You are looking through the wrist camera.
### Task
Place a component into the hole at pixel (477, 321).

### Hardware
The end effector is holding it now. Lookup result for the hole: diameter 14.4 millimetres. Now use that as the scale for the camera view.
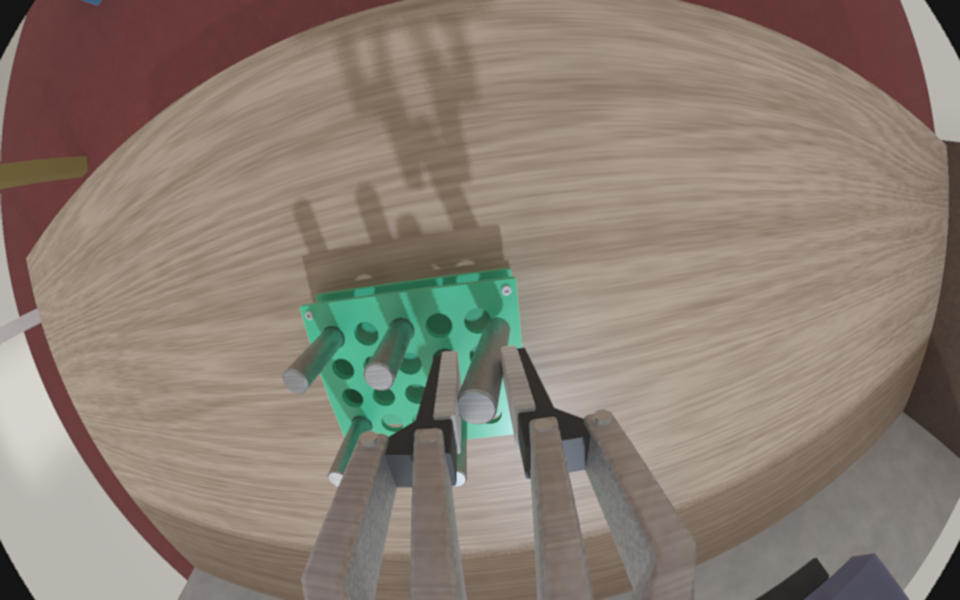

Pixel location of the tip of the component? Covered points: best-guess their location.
(497, 329)
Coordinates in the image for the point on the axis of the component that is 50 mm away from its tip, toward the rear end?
(484, 376)
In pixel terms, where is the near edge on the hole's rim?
(475, 308)
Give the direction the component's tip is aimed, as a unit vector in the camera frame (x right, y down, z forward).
[0.14, -0.26, 0.96]
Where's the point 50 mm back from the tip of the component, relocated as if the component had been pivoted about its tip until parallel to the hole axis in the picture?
(507, 381)
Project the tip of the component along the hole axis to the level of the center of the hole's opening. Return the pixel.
(496, 322)
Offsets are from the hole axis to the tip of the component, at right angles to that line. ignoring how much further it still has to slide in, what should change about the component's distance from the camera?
make it closer
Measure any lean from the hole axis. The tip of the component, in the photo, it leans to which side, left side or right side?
right
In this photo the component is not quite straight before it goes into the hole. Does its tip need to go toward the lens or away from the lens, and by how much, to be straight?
Toward the lens, 4°
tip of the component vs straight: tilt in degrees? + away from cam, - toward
+4°
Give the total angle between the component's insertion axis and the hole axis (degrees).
10°
